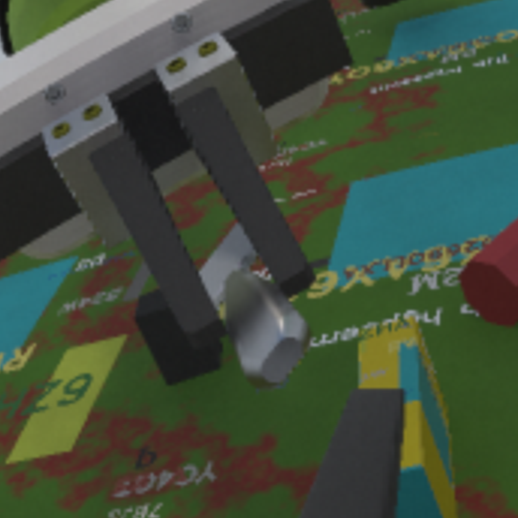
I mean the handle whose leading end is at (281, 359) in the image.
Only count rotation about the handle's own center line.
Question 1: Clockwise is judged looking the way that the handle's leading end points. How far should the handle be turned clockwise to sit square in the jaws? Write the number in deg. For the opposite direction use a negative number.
-23
